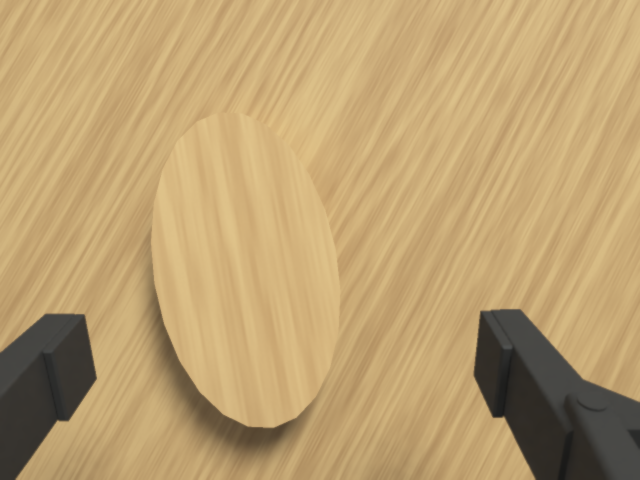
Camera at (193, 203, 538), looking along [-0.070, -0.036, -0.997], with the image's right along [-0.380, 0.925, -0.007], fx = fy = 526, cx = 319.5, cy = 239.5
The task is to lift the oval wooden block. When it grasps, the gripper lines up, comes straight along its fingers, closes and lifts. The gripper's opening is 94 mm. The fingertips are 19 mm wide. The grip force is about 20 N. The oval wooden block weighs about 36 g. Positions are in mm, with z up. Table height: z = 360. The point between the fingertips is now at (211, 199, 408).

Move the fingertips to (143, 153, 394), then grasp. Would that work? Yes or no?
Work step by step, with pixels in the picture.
Open fingertips: (62, 49) and (394, 45)
Their height above the table: 34 mm
Way in: clear.
Between the pads: nothing. They close 40 mm to the side of it.
Answer: No

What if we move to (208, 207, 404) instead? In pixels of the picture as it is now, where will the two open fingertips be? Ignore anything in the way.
(130, 345) and (505, 342)

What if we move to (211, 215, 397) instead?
(164, 365) and (521, 361)
